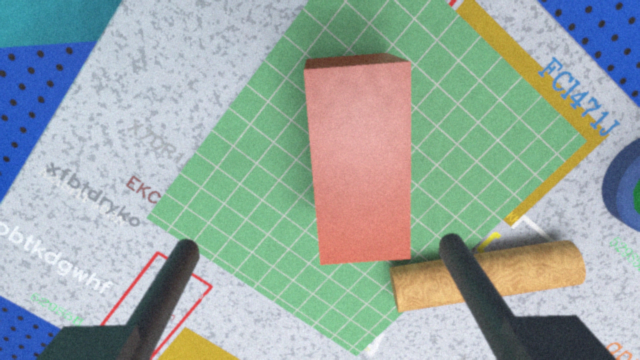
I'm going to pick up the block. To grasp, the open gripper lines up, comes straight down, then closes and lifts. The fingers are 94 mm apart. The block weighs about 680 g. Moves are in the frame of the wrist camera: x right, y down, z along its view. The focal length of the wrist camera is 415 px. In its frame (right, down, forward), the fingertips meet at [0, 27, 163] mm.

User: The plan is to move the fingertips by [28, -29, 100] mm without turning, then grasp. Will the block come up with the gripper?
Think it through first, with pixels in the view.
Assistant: Open fingertips: [289, 178] and [438, 175]
Their height above the table: 95 mm
Way in: clear.
Between the pads: nothing. They close 8 mm short of it.
Answer: No
